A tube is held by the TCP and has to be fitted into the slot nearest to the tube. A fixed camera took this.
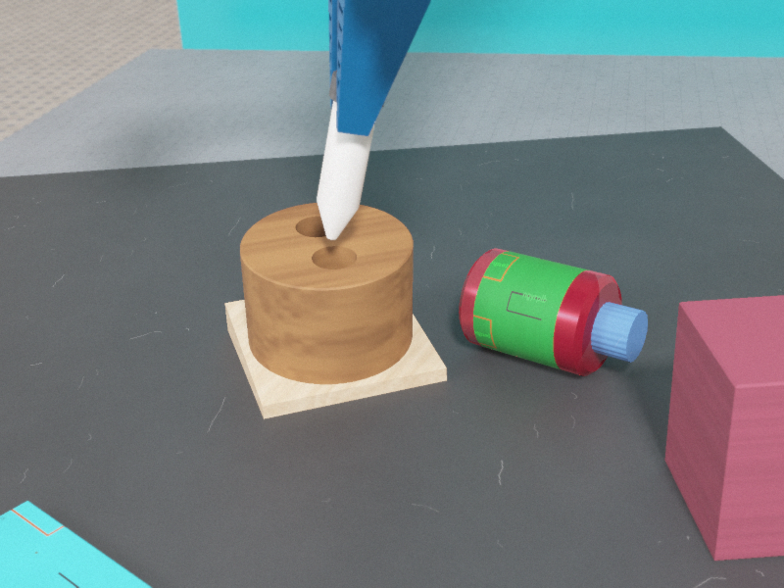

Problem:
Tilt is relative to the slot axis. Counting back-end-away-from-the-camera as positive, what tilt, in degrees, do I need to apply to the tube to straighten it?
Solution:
-4 degrees

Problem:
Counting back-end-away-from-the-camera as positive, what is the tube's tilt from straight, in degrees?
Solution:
4 degrees

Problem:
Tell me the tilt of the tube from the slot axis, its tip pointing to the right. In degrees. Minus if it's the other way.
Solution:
-11

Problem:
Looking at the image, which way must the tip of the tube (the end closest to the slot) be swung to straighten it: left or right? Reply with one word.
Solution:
right

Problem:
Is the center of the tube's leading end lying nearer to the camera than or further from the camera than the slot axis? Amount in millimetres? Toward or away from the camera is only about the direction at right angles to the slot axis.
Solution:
0.8 mm nearer
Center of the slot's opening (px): (334, 257)
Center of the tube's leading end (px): (331, 237)
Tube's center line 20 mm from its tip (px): (342, 179)
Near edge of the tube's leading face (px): (331, 239)
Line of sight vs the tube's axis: 65°
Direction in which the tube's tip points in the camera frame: [-0.18, 0.87, 0.46]
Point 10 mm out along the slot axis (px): (333, 230)
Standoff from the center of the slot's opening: 8.0 mm
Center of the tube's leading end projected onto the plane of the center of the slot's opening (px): (332, 259)
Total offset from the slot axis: 1.0 mm
